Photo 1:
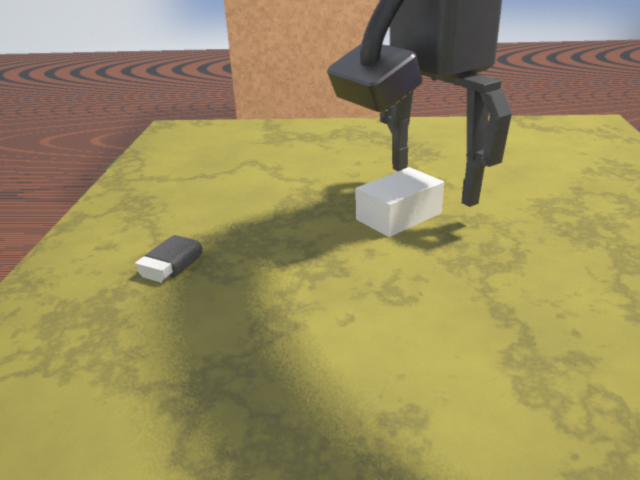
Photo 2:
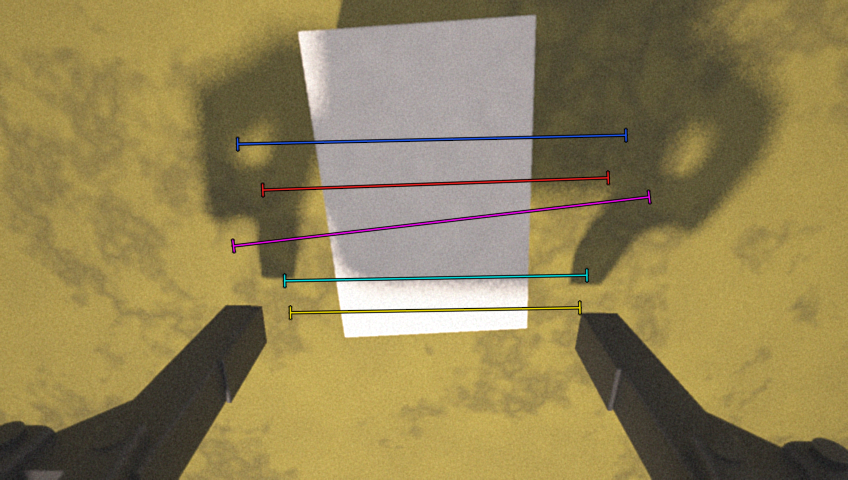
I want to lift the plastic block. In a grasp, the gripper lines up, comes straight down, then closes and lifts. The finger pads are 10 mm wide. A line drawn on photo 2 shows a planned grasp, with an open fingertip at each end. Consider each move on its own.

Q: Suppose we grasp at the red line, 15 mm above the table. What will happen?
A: It's held firmly, and lifts cleanly.

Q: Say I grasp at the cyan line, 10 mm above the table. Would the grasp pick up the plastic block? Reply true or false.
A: true

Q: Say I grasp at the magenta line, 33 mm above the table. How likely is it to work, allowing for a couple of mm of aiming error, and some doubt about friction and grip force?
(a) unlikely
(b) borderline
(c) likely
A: a

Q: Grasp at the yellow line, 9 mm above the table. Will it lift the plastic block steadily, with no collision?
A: No
